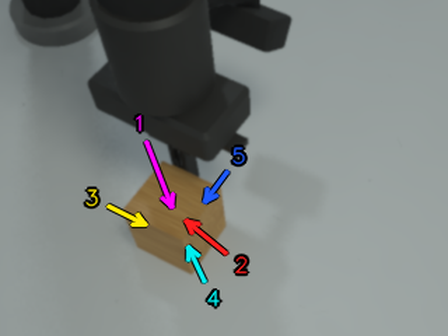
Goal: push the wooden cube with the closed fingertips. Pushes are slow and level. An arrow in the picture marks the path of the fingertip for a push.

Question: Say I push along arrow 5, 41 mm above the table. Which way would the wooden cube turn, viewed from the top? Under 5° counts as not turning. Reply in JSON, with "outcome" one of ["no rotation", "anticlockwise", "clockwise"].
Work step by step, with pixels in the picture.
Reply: The push goes from [227, 172] to [205, 201].
In the picture, it goes mostly down.
The center of mass is at [177, 218]. Projected to the push's height, it's at [174, 207].
The push's line passes right of the center of mass.
Pushing down, right of the center of mass, turns it clockwise.
Answer: {"outcome": "clockwise"}
